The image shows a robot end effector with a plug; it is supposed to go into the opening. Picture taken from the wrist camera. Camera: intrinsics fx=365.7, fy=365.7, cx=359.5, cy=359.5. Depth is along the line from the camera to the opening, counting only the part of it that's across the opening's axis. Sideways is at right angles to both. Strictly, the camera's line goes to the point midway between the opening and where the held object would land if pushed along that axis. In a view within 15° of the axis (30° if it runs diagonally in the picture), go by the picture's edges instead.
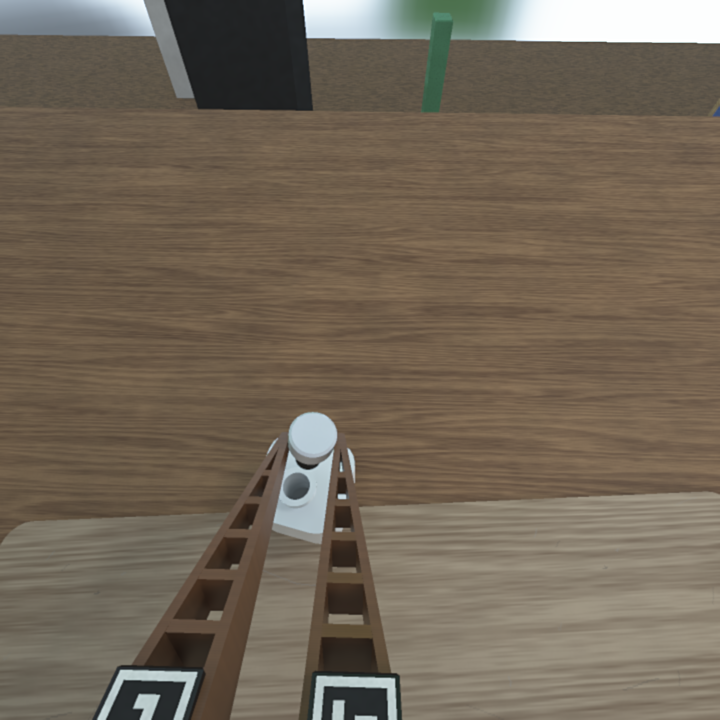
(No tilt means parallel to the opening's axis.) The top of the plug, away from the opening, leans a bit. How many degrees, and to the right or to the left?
9° to the right
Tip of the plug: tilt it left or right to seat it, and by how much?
Right by 9°
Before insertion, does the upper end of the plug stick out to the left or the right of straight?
right
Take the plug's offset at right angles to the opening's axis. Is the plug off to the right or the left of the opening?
It's off to the right.
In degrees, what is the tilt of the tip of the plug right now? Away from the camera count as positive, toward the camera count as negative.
+5°
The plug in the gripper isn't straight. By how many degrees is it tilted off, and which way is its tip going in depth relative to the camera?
5°, tip away from the camera
